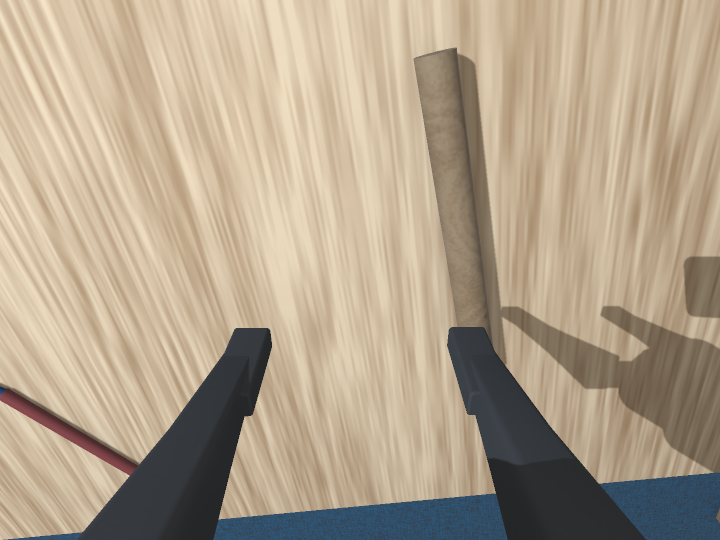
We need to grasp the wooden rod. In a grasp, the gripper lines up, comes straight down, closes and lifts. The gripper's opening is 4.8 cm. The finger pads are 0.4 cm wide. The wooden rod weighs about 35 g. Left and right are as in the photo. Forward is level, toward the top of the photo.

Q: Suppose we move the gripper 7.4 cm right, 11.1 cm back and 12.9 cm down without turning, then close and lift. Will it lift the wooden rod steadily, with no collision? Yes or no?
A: Yes
